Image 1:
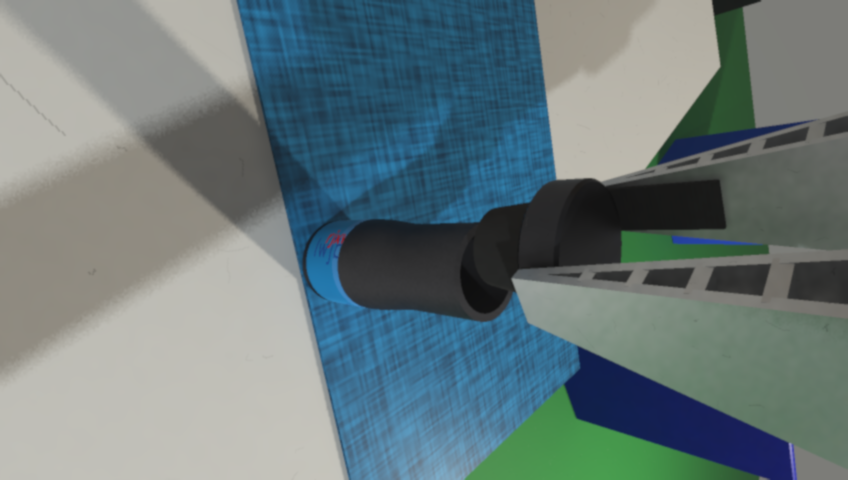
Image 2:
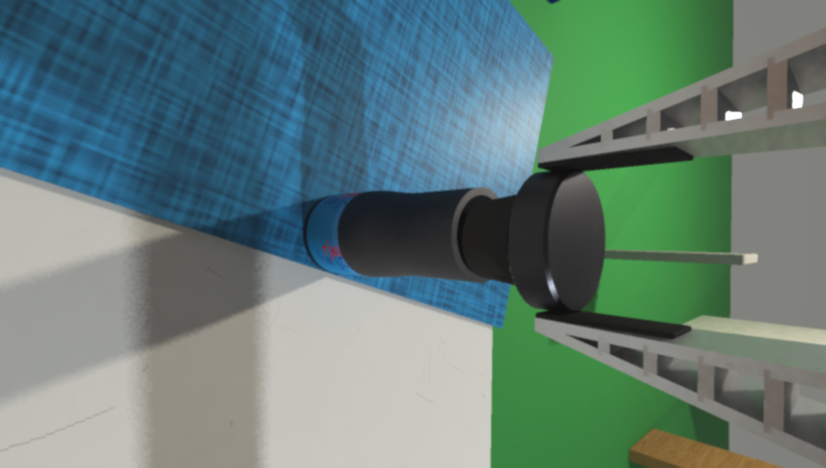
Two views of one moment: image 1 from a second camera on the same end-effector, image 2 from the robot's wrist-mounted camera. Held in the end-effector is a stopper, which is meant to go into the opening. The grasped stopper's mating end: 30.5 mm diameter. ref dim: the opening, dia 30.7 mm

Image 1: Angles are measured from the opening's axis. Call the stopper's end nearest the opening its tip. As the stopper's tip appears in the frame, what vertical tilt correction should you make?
Tip tilted down

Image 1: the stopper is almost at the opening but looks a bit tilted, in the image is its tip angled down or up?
its tip is angled up.

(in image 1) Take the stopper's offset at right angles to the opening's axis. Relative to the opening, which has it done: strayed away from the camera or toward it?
toward

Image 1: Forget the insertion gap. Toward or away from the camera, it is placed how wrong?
Too much toward the camera
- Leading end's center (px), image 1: (497, 246)
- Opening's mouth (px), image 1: (487, 271)
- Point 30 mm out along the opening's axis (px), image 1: (562, 277)
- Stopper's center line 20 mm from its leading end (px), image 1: (551, 250)
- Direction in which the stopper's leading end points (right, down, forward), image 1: [-0.71, -0.04, 0.70]
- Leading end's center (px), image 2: (485, 239)
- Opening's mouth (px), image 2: (482, 235)
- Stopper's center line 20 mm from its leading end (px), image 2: (538, 240)
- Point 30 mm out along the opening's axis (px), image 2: (555, 235)
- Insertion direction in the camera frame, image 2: [-0.69, -0.01, 0.72]
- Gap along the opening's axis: 10.3 mm
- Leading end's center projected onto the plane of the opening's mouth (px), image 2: (462, 238)
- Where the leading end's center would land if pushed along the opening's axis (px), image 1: (474, 246)

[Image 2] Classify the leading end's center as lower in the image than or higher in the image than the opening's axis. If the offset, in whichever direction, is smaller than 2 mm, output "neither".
neither
